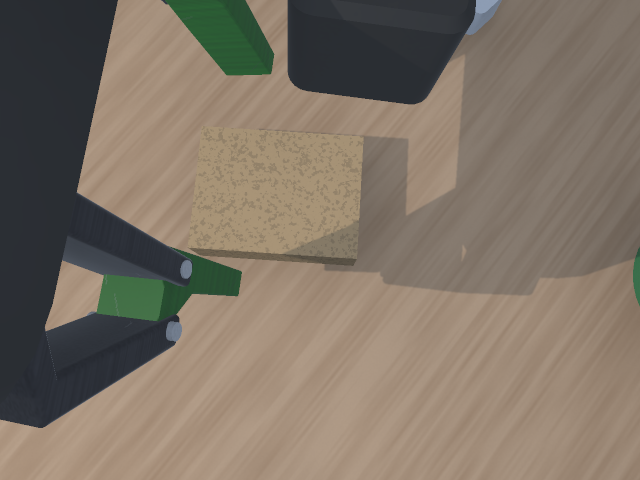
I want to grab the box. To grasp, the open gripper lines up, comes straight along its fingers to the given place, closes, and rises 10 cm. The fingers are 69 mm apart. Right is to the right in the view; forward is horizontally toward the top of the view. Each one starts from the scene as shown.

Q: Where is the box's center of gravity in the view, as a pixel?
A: (279, 197)

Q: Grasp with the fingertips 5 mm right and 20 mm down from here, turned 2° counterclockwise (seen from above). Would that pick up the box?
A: No

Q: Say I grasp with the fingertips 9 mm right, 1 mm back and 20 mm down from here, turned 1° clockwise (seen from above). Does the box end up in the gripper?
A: No

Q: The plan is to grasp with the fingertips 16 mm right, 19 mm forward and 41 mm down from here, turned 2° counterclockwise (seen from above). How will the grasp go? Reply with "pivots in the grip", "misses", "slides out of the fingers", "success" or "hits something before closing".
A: hits something before closing

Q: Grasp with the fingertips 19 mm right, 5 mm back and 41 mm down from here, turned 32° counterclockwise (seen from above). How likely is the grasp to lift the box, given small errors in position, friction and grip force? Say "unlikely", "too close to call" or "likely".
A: unlikely

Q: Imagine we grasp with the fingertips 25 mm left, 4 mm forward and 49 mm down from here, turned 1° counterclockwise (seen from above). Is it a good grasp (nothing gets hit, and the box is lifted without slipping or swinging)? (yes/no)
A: no
